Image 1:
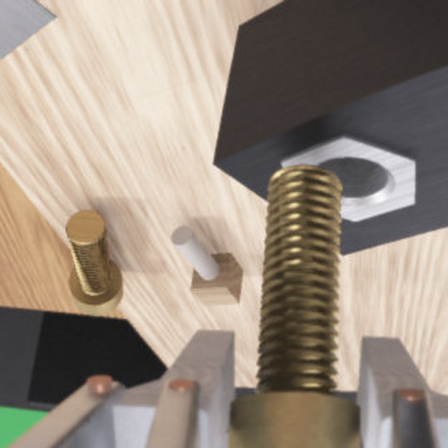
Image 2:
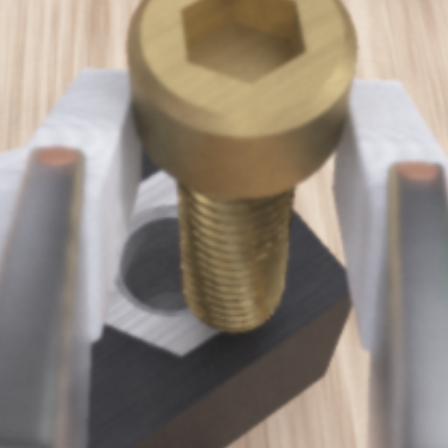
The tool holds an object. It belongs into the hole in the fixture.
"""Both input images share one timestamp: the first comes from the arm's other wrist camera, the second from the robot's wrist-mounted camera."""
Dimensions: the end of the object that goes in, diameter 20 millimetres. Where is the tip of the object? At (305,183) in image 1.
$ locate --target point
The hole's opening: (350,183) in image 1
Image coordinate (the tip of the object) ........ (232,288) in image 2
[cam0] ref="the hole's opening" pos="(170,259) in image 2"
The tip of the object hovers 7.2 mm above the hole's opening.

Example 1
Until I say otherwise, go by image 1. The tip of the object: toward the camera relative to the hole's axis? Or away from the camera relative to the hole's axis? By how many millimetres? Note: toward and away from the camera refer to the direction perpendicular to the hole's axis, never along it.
9.2 mm toward
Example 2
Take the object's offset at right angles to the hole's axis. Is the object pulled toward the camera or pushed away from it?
pulled
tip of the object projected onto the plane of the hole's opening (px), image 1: (307,161)
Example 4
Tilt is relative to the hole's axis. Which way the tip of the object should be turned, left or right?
It should be turned to the right.
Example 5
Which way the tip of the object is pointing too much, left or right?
It points too much to the left.
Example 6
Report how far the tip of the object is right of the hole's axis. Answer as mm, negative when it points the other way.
-12.5
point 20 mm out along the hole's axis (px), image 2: (170,214)
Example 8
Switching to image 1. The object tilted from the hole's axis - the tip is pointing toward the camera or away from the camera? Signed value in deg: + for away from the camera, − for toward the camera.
-2
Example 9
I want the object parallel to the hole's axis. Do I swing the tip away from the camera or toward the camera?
away
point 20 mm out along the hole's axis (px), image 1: (347,243)
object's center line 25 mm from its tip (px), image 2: (234,227)
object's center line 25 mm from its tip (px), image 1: (301,266)
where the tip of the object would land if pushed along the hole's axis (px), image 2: (230,302)
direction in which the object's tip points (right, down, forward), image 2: [-0.06, 0.53, 0.85]
